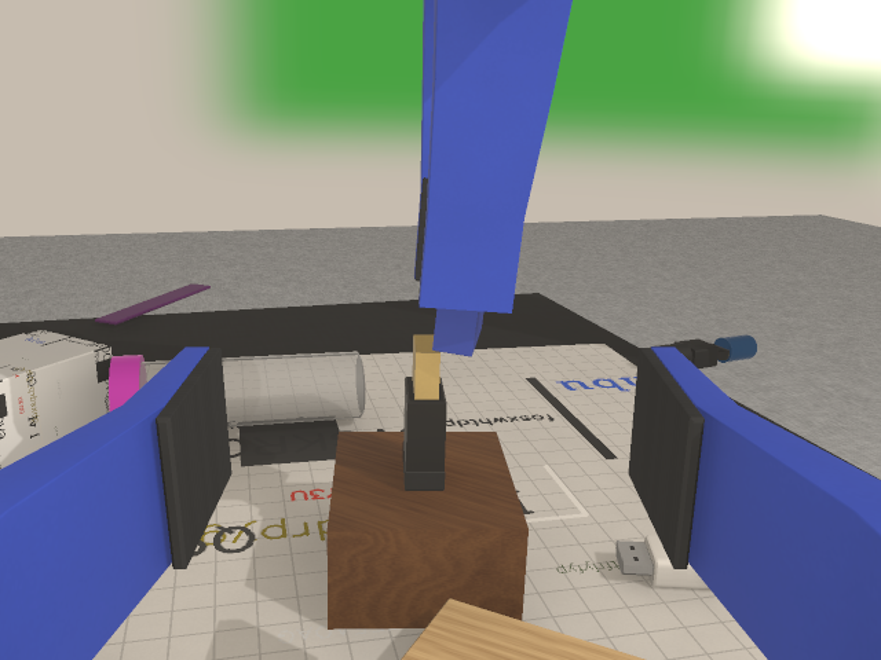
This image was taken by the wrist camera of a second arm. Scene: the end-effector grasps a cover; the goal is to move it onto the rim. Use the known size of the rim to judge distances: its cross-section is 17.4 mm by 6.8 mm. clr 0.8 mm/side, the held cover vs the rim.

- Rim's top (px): (426, 343)
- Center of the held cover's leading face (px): (457, 339)
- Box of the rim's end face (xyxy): [413, 334, 440, 353]
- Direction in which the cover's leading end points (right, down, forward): [-0.10, 0.92, 0.38]
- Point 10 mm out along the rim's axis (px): (427, 309)
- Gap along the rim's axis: 2.5 mm
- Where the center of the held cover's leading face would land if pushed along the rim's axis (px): (457, 348)

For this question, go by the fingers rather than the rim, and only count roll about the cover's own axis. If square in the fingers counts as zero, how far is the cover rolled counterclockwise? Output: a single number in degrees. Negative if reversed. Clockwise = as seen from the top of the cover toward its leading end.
-13

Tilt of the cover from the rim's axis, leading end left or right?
Left

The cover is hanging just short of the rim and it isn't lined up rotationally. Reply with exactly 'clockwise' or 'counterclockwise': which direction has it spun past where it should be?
clockwise

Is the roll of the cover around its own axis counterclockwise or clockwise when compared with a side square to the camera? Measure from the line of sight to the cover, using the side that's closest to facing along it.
Clockwise

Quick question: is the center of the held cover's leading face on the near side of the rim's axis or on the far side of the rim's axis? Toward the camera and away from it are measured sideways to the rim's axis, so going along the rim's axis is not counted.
Near side

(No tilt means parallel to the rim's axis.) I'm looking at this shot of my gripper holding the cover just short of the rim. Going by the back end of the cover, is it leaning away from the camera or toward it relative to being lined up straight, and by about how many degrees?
Toward the camera, 5°

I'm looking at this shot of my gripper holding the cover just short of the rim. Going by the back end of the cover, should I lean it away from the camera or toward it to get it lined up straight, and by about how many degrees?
Away from the camera, 5°
